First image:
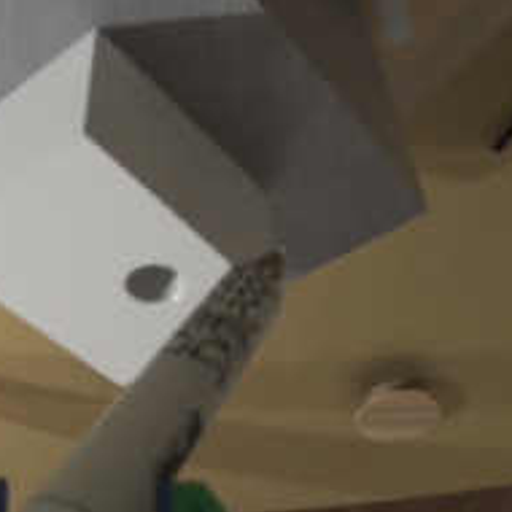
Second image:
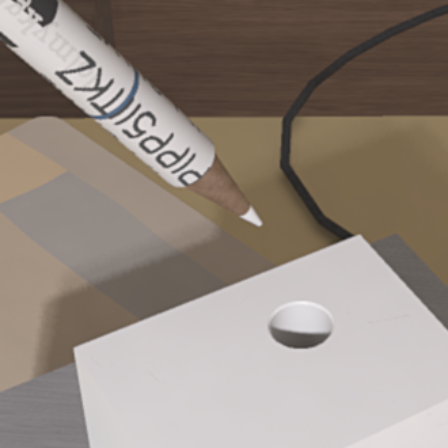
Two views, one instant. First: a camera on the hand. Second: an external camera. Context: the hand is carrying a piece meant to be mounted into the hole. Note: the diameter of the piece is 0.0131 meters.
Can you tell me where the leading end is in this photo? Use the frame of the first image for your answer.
(282, 249)

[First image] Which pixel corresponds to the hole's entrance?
(154, 285)

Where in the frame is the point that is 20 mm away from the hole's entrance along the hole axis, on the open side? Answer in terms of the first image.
(152, 351)

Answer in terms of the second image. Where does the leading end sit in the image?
(259, 223)

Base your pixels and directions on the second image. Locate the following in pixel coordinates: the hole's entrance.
(301, 324)

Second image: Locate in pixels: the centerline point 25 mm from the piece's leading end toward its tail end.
(200, 170)

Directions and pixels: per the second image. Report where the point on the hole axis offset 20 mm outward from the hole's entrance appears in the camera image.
(300, 257)

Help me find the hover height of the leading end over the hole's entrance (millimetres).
2

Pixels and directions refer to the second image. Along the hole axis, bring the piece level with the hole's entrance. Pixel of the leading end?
(259, 229)

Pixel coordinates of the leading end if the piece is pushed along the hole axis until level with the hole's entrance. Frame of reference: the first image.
(281, 243)

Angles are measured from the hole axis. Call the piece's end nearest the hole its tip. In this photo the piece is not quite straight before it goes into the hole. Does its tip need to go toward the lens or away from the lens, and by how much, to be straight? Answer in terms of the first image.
Toward the lens, 28.9°

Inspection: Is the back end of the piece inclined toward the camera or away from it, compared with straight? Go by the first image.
The back end is inclined 28.9° toward the camera.

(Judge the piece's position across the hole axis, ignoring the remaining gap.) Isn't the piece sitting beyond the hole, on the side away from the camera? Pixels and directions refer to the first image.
No

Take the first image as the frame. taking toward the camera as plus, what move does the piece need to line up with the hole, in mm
-12 mm

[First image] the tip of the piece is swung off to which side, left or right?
right

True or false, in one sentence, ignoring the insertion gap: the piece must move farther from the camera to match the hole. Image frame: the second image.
False, it must not move farther from the camera.

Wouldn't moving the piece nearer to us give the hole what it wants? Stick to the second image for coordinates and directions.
Yes
